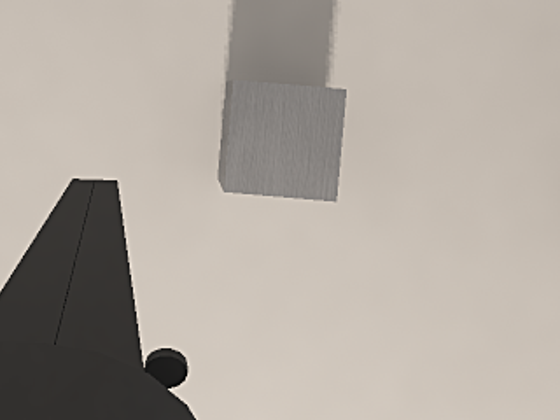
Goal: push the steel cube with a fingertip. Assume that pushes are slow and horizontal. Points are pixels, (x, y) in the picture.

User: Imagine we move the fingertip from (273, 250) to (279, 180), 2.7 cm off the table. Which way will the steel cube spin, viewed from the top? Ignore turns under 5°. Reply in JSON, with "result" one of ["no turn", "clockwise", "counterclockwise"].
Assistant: {"result": "no turn"}
